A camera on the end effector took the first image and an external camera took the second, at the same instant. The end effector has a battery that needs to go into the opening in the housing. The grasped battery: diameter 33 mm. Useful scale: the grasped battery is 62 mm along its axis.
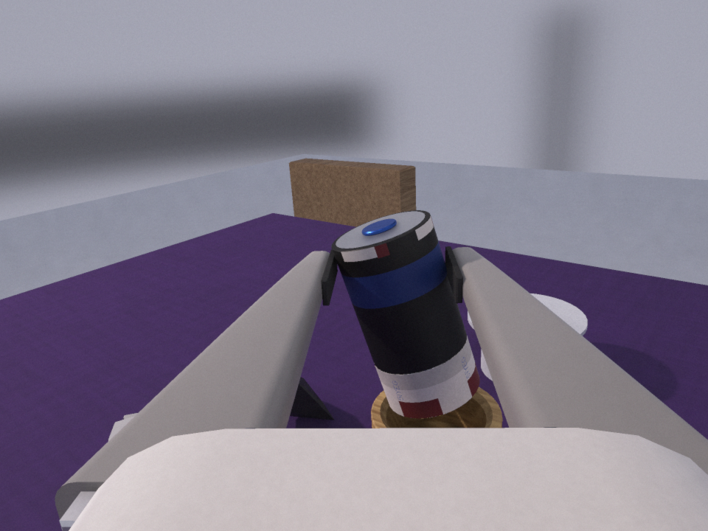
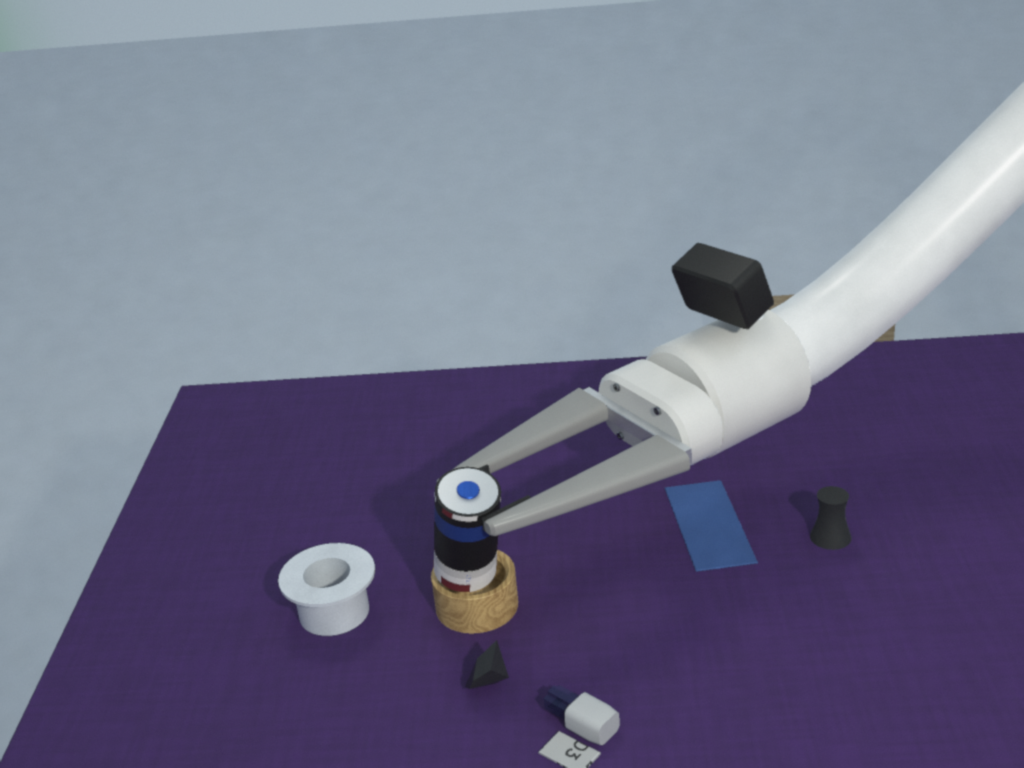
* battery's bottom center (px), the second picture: [464, 567]
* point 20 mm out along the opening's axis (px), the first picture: [435, 360]
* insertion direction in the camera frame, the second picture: [0.08, 0.86, 0.50]
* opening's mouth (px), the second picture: [472, 571]
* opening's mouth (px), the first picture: [435, 410]
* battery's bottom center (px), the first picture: [433, 388]
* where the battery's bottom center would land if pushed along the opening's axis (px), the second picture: [466, 575]
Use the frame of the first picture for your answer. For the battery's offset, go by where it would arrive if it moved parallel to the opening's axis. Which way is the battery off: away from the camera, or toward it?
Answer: away
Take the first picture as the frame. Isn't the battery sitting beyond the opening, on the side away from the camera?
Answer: Yes
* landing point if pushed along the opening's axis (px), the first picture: [433, 402]
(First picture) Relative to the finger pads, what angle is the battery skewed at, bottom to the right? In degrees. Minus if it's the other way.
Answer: 16.3
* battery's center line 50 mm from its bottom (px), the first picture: [390, 260]
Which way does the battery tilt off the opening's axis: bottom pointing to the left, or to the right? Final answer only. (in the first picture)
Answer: right
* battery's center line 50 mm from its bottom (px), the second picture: [467, 505]
